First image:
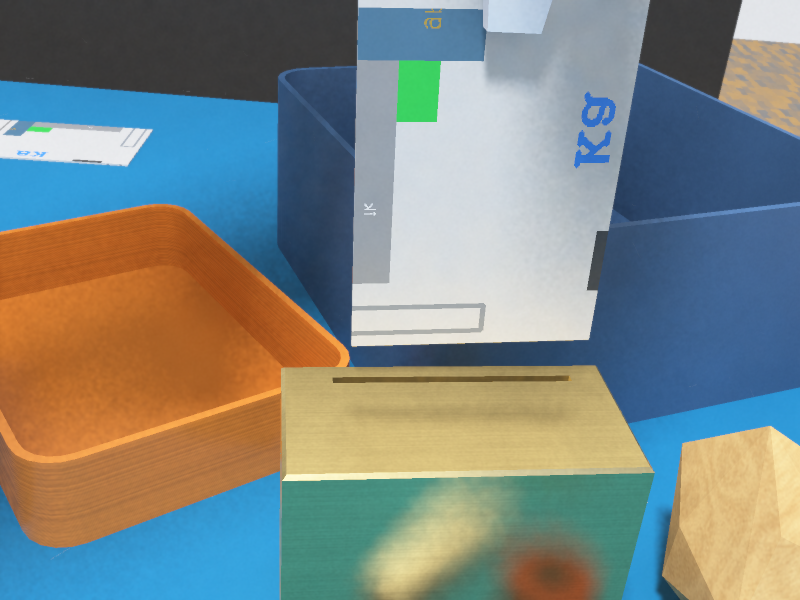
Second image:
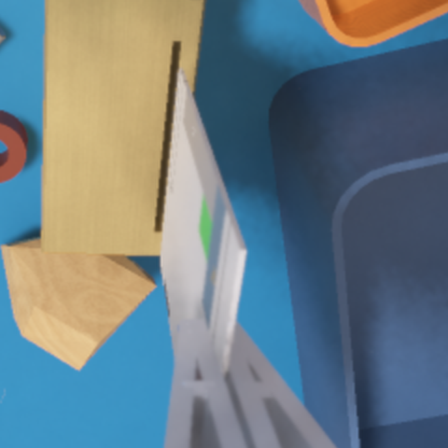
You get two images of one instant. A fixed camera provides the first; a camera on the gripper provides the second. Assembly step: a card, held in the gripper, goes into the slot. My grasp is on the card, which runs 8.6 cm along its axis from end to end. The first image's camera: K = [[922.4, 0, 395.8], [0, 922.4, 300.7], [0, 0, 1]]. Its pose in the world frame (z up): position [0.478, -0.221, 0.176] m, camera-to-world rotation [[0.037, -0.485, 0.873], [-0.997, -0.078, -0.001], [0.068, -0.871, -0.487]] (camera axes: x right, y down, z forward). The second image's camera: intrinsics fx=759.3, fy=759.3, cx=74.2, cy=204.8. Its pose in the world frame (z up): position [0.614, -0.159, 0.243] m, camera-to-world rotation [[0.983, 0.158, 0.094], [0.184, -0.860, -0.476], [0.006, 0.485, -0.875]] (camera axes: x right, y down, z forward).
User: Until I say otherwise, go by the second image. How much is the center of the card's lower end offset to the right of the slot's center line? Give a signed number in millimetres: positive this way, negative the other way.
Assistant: -0.8
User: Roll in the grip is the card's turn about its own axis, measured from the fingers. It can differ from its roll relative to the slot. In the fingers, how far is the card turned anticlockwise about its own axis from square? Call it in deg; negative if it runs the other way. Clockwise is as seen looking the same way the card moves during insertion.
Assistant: 0
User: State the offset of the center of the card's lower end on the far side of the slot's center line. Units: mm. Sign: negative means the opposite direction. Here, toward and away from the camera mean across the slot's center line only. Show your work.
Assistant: The second image: tip at (170, 170), slot at (166, 143)
The first image: tip at (471, 342), slot at (453, 379)
Let g be the gap along the axis, d the offset away from the second image's camera, and s the offset to the right in the second image
s ≈ -0.8 mm
In the second image it looks 6.9 mm out along the axis: 0.43 g + 0.9 d = 6.9
In the first image it looks 8.7 mm out along the axis: 0.83 g + 0.29 d + 0.47 s = 8.7
Solving: g = 9.9 mm, d = 2.9 mm
So: 2.9
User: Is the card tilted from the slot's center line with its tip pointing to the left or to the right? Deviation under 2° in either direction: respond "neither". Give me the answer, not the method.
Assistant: neither
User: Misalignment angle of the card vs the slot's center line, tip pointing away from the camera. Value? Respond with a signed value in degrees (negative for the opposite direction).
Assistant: 2
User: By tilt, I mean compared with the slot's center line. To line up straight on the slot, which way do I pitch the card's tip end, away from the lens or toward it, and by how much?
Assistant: Toward the lens, 2°
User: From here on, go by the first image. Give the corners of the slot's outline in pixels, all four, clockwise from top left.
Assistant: (333, 377), (568, 375), (571, 381), (333, 383)
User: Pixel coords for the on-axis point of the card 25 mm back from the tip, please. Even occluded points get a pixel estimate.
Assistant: (481, 243)
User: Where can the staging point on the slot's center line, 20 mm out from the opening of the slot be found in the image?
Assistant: (462, 303)
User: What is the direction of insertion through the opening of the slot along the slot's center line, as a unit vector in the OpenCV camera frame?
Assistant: [-0.07, 0.87, 0.49]
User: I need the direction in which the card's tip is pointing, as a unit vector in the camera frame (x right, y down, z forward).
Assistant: [-0.04, 0.86, 0.52]
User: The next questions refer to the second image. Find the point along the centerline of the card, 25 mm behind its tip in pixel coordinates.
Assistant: (180, 216)
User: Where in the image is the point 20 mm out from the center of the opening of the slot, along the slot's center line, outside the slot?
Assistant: (176, 177)
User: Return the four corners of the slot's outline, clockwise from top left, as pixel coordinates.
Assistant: (172, 41), (181, 42), (161, 232), (153, 232)
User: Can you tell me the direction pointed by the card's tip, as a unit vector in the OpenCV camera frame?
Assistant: [0.02, -0.46, 0.89]
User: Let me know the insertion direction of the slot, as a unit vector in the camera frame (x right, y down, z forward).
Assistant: [-0.01, -0.48, 0.87]
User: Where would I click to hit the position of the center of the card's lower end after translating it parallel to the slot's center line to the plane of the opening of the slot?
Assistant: (166, 153)
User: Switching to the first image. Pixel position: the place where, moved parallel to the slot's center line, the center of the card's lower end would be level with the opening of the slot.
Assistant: (466, 378)
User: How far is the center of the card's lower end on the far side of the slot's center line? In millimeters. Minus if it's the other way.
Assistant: 0.9
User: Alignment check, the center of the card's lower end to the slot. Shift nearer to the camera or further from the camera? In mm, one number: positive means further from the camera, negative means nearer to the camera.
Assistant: -0.9
